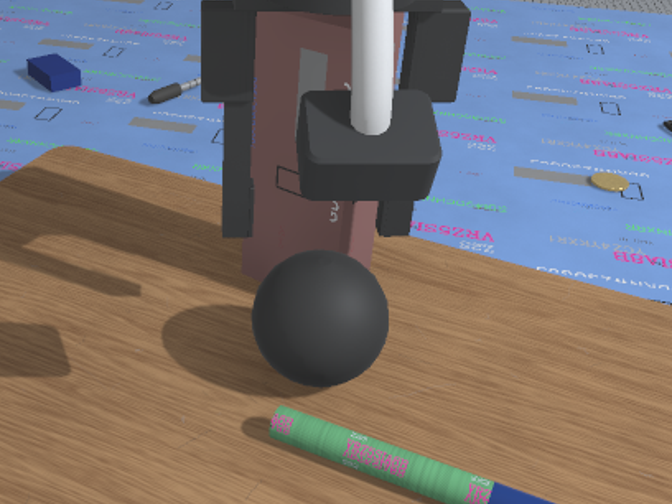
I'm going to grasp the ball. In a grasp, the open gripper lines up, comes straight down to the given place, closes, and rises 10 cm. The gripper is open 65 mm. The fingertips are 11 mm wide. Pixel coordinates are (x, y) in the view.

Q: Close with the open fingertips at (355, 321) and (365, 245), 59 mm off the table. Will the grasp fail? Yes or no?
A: Yes
